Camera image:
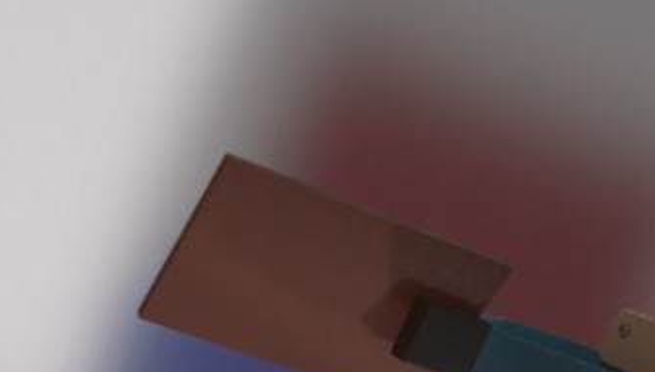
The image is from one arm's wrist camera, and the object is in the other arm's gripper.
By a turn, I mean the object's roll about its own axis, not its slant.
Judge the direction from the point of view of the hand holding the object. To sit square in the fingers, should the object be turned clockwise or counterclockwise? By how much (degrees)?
clockwise, 17°

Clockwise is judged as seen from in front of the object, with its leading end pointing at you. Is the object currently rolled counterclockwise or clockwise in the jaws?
clockwise

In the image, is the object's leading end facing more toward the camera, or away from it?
toward
